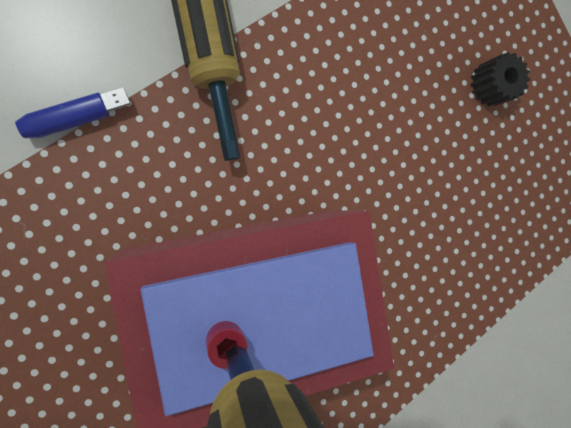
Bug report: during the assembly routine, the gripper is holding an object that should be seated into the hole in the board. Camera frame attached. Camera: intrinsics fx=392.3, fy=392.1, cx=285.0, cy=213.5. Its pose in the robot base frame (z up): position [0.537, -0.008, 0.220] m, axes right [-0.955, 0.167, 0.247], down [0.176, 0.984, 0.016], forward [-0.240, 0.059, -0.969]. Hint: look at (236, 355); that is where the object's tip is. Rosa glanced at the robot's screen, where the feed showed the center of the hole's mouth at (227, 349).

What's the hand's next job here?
Turn the object 3° counterclockwise, as seen from its back end. Shift the object 2 mm left and 3 mm to the near side. Then slide it straight in.
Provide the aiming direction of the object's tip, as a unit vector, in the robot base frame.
[0.00, -0.02, -1.00]
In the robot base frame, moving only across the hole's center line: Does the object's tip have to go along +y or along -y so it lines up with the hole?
-y
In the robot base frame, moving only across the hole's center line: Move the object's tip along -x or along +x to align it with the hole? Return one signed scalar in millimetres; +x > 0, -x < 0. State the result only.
3
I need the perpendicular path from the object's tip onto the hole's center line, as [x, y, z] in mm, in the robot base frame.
[2.7, -2.6, 0.0]
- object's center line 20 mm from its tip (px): (243, 377)
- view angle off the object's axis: 23°
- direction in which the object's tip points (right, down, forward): [-0.25, -0.03, 0.97]
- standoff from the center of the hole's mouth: 1 mm
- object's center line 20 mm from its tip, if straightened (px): (243, 376)
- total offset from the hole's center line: 4 mm
